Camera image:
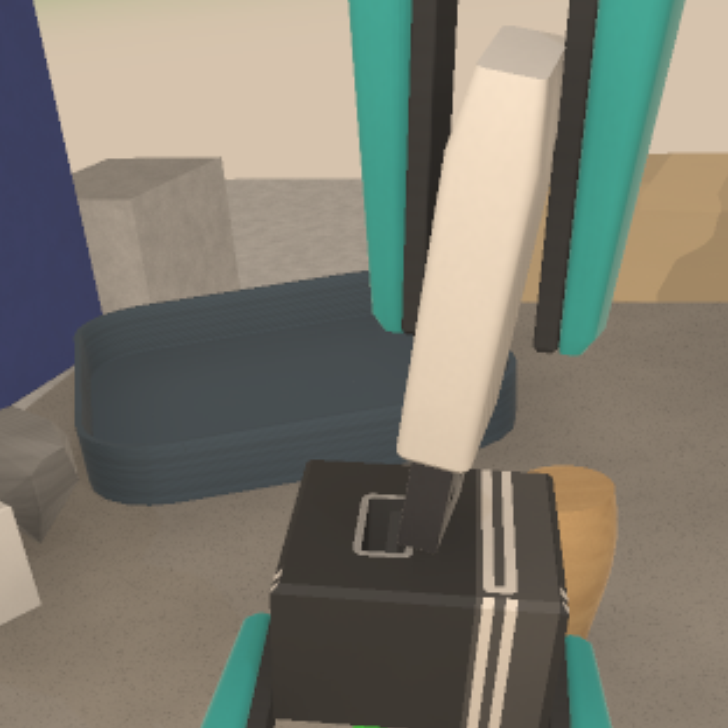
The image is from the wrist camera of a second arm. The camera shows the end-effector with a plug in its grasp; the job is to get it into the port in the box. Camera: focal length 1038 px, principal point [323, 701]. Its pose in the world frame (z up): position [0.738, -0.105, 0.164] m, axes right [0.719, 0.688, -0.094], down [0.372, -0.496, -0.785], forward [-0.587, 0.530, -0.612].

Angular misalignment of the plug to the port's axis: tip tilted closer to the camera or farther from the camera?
farther

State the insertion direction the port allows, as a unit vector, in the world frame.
[-0.09, -0.05, -0.99]

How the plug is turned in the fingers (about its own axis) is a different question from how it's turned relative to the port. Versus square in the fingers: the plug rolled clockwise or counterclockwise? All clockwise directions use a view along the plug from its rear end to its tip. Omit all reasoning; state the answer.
counterclockwise

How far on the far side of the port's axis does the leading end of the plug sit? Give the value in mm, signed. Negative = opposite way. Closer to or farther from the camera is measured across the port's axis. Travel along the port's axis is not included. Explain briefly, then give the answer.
Tip at [429, 518], port at [386, 524]
Gap along the axis ≈ 1.2 mm
Pushed straight in, it lands at [428, 527]
Its miss has a component of 0.6 px closer to the camera
Scale that way ≈ 4.37 px/mm
Offset = 0.6 / 4.37 = 0.1 mm
Final answer: -0.1

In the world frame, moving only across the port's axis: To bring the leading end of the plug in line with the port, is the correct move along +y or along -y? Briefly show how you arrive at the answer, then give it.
Move right ≈ -4.8 mm, along [0.78, 0.62, -0.10]
Move farther from the camera ≈ 0.1 mm, along [-0.62, 0.79, 0.01]
y: -4.8 × 0.62 + 0.1 × 0.79 = -2.9 mm
Final answer: -y

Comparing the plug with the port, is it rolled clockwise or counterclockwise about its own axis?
clockwise

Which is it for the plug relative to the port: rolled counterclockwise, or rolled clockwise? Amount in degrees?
11° clockwise

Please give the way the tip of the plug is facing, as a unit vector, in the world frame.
[-0.26, 0.02, -0.96]

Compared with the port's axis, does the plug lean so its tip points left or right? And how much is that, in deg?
5° left

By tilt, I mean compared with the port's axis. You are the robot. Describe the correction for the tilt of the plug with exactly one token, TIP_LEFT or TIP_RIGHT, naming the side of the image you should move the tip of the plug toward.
TIP_RIGHT

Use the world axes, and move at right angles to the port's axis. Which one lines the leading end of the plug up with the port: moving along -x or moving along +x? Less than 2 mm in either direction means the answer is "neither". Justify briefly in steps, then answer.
Move right ≈ -4.8 mm, along [0.78, 0.62, -0.10]
Move farther from the camera ≈ 0.1 mm, along [-0.62, 0.79, 0.01]
x: -4.8 × 0.78 + 0.1 × -0.62 = -3.8 mm
Final answer: -x

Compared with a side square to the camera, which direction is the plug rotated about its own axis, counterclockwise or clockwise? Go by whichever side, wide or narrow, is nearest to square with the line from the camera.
clockwise

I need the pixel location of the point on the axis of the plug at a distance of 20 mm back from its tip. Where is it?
[461, 360]

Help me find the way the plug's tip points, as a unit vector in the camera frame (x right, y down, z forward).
[-0.08, 0.65, 0.76]

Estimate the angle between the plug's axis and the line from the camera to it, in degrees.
51

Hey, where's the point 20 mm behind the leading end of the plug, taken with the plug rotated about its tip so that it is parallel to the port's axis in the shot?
[443, 343]
